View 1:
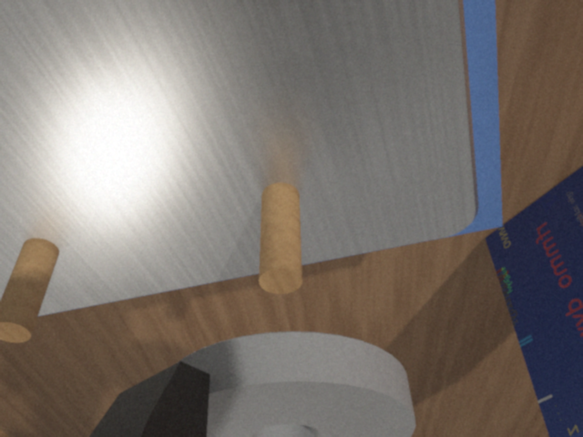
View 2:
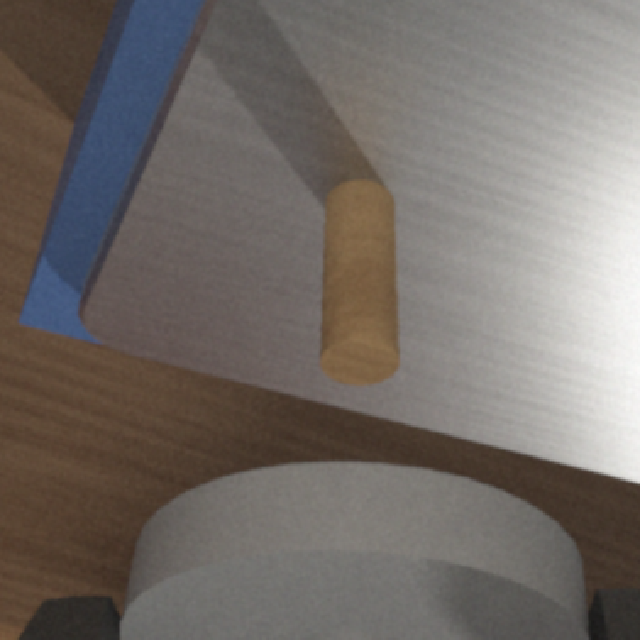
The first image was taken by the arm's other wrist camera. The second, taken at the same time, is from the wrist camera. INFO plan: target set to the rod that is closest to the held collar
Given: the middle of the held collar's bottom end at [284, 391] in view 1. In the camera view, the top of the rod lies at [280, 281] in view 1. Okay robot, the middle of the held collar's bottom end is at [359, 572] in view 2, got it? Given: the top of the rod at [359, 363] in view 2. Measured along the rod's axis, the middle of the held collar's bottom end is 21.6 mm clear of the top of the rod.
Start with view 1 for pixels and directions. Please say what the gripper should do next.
It's lined up and straight, so slide it straight on.
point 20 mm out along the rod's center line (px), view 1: [280, 383]
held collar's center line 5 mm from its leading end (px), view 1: [285, 423]
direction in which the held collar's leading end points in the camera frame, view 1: [-0.05, -0.76, 0.65]
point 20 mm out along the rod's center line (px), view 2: [359, 550]
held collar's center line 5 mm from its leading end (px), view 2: [356, 630]
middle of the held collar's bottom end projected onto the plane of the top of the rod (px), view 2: [359, 367]
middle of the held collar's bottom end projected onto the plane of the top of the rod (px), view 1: [283, 279]
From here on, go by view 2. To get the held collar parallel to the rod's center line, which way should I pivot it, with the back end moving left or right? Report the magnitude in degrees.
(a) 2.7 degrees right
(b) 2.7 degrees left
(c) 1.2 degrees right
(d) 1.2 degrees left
a
